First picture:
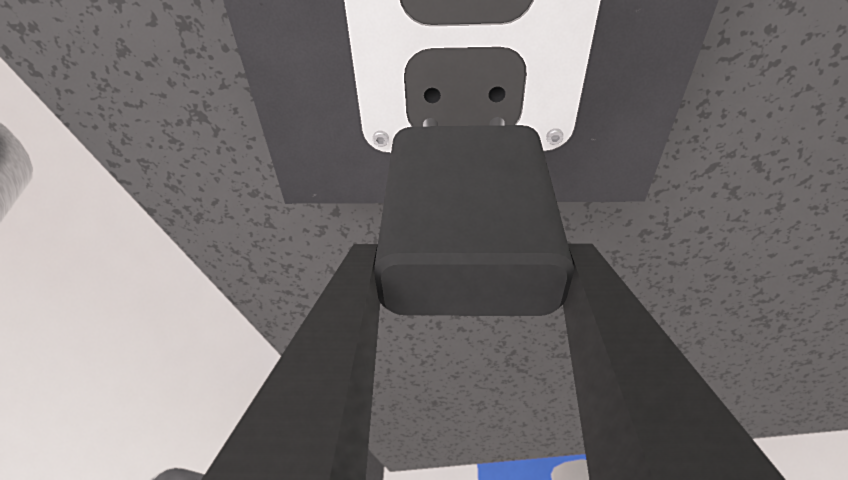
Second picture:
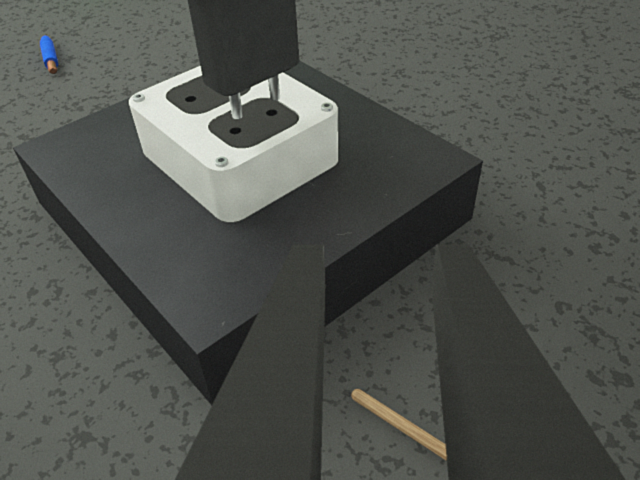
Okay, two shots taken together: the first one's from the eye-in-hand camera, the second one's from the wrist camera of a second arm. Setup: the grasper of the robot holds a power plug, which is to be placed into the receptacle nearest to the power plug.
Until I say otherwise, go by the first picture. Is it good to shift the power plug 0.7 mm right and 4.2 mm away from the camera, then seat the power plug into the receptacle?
Not yet. That move goes the wrong way. Shift the power plug 0.7 mm right and 4.2 mm toward the camera. Then push it straight in.
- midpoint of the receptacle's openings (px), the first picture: (464, 95)
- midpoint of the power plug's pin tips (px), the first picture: (463, 123)
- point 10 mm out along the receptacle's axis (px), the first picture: (465, 112)
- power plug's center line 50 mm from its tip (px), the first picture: (470, 245)
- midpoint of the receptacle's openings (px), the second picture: (253, 121)
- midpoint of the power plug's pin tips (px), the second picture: (256, 107)
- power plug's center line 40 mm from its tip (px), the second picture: (244, 11)
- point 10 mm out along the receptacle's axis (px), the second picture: (251, 100)
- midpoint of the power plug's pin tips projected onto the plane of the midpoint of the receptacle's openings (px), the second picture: (259, 126)
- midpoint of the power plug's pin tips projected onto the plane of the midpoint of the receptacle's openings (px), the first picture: (462, 108)
